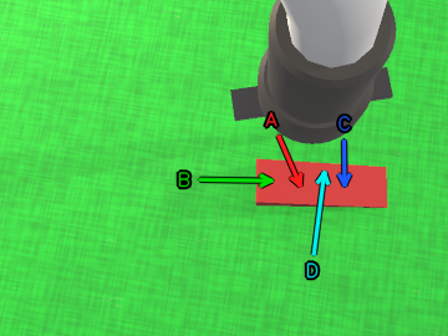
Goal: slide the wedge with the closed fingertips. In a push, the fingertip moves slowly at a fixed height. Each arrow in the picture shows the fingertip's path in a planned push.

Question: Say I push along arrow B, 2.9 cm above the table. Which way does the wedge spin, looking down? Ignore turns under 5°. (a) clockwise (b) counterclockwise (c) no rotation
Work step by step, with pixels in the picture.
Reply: The push goes from (200, 179) to (271, 180).
In the picture, it goes mostly right.
The center of mass is at (304, 184).
The push's line passes through the center of mass.
Pushing right, through the center of mass, slides it with almost no turn.
Answer: c
